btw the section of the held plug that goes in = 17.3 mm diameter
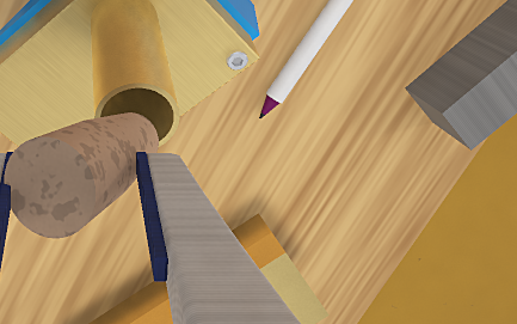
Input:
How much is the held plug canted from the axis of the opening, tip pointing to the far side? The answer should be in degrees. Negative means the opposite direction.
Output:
28

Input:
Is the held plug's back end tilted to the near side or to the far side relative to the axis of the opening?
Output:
near side

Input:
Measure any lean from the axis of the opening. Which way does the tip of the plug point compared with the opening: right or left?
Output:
Right

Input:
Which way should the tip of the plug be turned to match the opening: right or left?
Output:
Left

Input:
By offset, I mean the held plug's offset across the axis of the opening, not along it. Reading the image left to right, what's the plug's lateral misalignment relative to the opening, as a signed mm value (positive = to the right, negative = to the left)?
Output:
-1.8 mm
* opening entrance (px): [137, 119]
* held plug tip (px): [131, 140]
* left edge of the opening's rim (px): [100, 123]
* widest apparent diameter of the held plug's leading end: 57 px
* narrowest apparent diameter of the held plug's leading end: 51 px
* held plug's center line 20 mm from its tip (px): [97, 159]
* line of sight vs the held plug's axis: 24°
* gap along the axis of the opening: 8.1 mm
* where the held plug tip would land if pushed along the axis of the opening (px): [129, 120]
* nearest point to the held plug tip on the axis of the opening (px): [139, 139]
